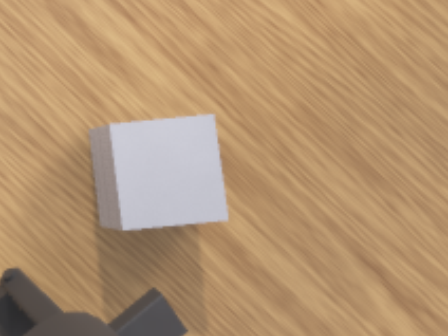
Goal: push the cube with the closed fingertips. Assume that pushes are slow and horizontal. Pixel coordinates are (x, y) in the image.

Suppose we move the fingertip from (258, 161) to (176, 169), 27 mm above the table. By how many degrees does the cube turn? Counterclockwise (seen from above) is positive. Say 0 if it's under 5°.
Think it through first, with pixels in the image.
In the image, it goes mostly left.
The center of mass is at (155, 172). Projected to the push's height, it's at (160, 172).
The push's line passes through the center of mass.
Pushing left, through the center of mass, slides it with almost no turn.
Answer: 0
